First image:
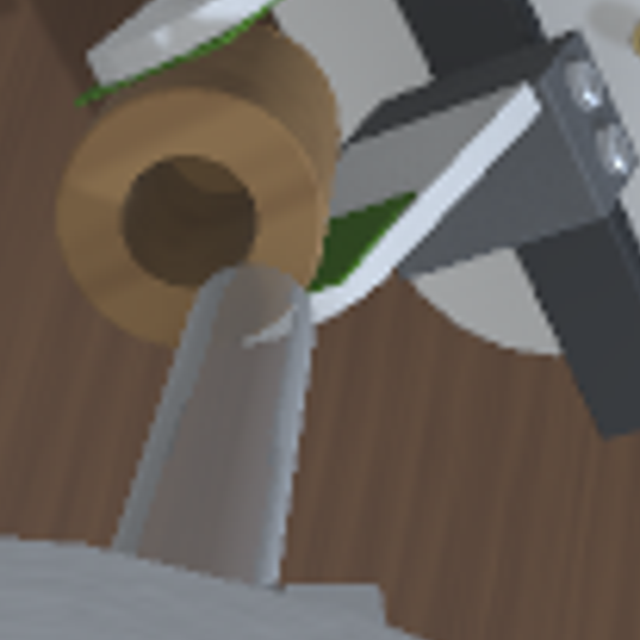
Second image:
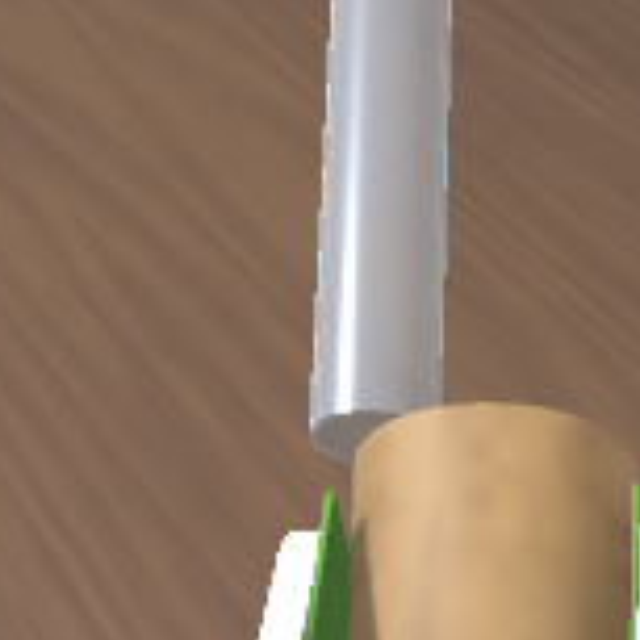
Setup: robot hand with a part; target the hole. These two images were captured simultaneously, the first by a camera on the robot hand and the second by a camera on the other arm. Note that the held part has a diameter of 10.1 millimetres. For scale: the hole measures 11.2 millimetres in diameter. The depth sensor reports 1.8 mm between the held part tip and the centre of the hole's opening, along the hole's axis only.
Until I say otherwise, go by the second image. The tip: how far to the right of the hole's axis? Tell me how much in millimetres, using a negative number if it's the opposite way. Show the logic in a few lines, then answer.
Tip at (375, 439), hole at (496, 464)
Gap along the axis ≈ 1.8 mm
Pushed straight in, it lands at (374, 460)
Its miss has a component of 122.5 px left
Scale that way ≈ 12.81 px/mm
Offset = 122.5 / 12.81 = 9.6 mm
Answer: -9.6

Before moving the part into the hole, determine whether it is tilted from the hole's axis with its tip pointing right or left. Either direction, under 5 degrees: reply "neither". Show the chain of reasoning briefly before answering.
Tip at (375, 439)
30 mm back along its center line: (387, 117)
If it were straight, that would be at (387, 117)
The difference has a component of 0.0 px left
At about 12.11 px/mm, that's 0.0 / 12.11 = 0.0 mm
Its rear end leans asin(0.0 / 30) = 0° that way
Answer: neither

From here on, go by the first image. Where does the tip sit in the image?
(252, 323)

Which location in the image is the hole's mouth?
(188, 222)

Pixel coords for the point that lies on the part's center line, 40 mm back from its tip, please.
(202, 530)

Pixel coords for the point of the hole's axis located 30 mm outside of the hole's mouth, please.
(139, 345)

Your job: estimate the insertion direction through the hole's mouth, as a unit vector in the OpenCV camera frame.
[0.04, -0.37, 0.93]

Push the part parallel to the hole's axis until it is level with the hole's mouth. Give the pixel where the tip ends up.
(254, 316)
